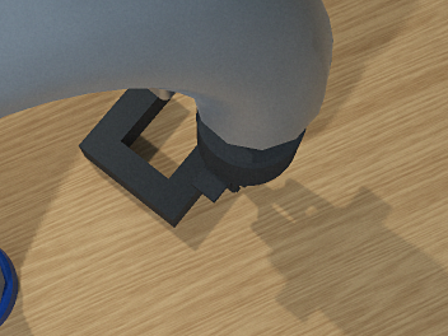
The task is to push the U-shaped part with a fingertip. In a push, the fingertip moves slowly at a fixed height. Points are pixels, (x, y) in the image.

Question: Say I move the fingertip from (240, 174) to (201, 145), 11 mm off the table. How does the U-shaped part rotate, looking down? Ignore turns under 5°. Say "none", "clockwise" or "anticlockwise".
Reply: anticlockwise
